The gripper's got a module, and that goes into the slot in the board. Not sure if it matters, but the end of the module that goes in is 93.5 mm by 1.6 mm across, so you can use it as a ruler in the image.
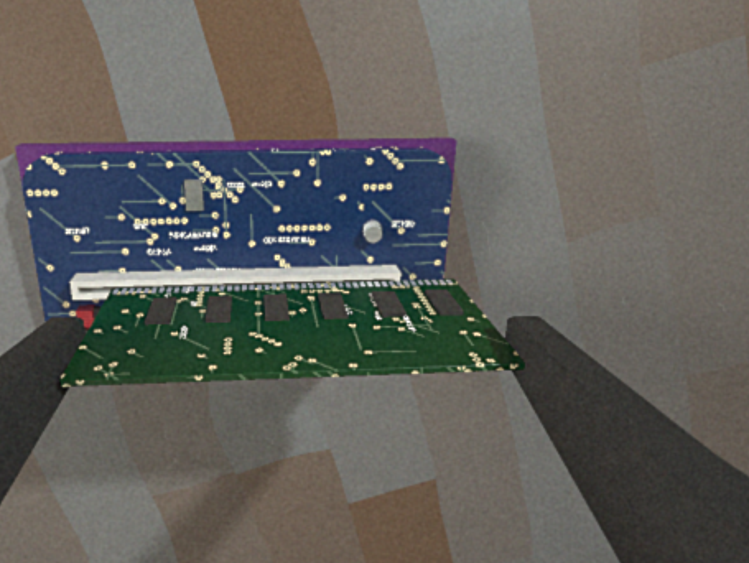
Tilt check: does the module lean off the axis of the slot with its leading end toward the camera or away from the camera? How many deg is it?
0°
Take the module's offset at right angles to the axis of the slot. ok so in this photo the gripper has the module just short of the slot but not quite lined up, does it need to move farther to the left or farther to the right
farther to the left
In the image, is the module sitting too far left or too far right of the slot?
Right
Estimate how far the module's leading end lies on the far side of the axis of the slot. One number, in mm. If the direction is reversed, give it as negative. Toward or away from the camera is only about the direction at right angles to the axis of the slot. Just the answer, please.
-5.4
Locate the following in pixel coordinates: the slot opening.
(238, 286)
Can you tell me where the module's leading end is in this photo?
(285, 286)
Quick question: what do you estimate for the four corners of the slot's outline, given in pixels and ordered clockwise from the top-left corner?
(84, 287), (387, 279), (387, 285), (85, 293)
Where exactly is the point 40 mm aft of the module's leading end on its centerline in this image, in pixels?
(295, 354)
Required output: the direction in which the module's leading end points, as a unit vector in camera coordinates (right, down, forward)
[-0.07, -0.37, 0.93]
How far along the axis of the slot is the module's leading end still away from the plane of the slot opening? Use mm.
15.0 mm
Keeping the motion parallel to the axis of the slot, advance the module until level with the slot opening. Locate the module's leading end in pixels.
(283, 267)
